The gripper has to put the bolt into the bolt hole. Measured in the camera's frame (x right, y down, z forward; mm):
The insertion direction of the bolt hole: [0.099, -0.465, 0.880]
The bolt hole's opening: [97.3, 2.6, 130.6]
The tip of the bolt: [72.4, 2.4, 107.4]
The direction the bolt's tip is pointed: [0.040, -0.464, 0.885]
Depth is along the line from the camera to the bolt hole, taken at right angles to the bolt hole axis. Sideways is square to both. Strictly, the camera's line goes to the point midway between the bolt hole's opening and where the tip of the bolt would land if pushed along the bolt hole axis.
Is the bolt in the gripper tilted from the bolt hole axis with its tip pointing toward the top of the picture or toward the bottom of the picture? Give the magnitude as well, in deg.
down, 2°
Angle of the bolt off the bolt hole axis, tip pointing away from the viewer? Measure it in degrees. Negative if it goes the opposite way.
-3
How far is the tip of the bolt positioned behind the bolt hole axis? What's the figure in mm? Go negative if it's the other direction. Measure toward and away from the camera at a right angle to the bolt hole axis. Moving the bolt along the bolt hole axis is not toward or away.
-25
